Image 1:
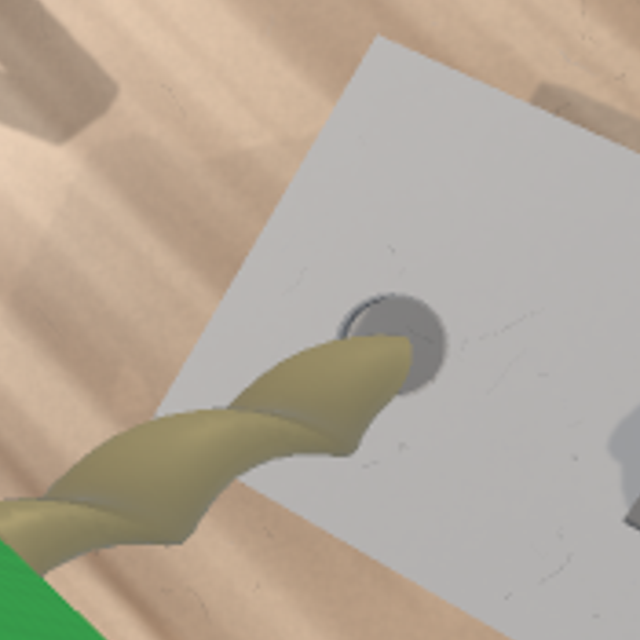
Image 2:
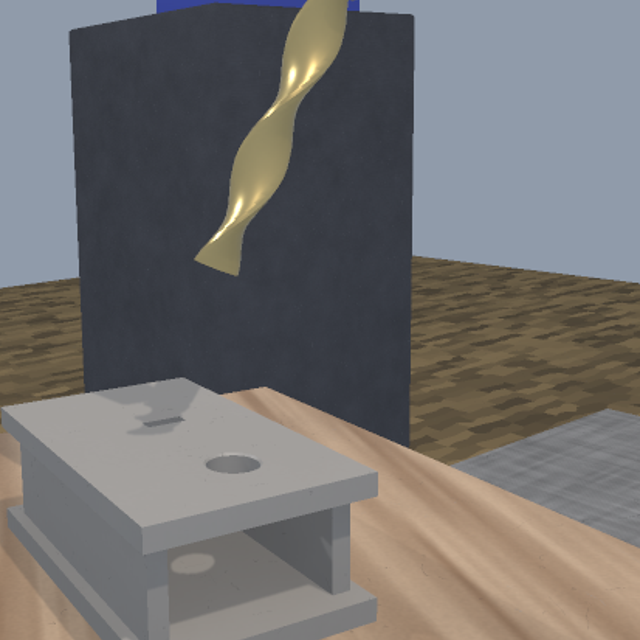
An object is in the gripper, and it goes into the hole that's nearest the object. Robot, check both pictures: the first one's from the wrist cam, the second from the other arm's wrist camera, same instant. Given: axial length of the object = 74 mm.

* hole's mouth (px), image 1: [390, 346]
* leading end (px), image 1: [376, 378]
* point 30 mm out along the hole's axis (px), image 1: [321, 356]
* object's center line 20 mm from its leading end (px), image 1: [201, 463]
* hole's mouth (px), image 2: [233, 462]
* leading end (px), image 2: [216, 267]
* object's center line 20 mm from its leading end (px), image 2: [273, 134]
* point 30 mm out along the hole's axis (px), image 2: [229, 253]
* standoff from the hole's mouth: 28 mm
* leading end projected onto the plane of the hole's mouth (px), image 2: [220, 455]
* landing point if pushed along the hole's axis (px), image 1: [432, 366]
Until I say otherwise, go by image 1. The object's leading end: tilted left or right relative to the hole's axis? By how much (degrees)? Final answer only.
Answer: 20.1° right
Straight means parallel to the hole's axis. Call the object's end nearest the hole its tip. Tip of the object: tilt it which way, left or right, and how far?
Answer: 20.1° to the left
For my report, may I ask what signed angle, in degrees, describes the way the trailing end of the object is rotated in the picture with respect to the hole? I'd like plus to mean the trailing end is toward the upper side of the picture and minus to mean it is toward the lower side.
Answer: -13.1°
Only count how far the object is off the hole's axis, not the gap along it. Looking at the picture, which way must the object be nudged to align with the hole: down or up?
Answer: Up
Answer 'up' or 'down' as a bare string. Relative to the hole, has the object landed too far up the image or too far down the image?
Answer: down
